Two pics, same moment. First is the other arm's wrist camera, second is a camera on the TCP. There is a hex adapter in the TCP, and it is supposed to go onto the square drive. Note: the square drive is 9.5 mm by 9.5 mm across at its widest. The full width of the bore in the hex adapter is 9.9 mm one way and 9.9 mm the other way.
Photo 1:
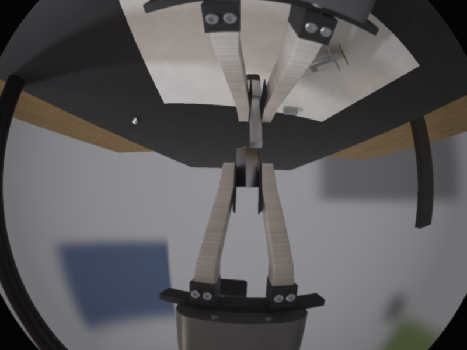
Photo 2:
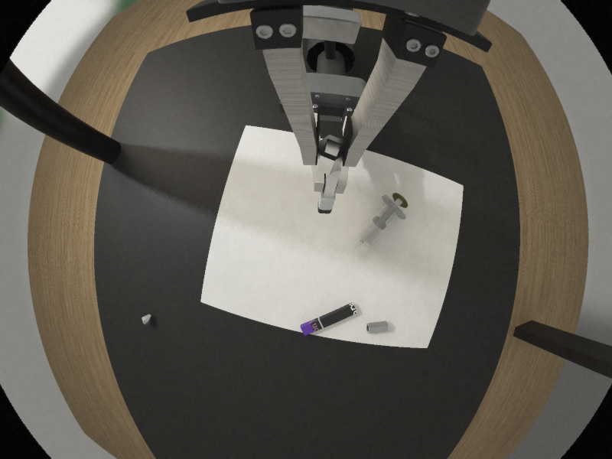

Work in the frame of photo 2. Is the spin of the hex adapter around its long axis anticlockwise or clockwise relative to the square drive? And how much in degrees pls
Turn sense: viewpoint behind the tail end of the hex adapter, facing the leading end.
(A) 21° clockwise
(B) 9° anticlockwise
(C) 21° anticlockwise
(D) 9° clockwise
A

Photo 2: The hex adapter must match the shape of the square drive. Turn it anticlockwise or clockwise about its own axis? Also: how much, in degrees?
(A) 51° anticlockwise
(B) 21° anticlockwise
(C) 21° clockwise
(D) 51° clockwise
B

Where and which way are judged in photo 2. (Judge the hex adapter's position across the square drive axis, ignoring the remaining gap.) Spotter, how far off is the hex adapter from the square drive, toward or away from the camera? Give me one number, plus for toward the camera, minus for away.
+2.3 mm

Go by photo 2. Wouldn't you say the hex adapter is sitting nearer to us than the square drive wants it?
Yes

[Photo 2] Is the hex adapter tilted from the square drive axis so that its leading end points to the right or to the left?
left

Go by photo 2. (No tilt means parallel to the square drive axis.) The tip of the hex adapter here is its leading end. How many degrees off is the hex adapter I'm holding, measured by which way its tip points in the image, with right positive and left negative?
-3°

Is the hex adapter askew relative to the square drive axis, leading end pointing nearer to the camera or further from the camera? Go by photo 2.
further

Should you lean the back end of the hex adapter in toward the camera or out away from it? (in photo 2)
away
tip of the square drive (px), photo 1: x=256, y=145
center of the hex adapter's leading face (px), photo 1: x=248, y=149
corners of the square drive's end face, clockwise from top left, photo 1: x=250, y=141, x=262, y=142, x=261, y=147, x=250, y=147
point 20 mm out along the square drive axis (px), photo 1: x=256, y=168
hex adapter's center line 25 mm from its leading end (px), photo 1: x=247, y=181
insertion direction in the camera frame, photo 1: [0.03, -0.95, 0.32]
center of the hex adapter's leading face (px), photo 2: x=327, y=163
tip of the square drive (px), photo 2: x=334, y=165
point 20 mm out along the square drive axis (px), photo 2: x=338, y=150
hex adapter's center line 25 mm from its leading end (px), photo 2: x=331, y=150
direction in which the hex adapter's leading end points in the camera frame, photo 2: [-0.01, 0.06, 1.00]
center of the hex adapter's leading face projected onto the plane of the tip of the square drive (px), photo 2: x=326, y=166
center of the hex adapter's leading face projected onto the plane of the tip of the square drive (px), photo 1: x=248, y=145
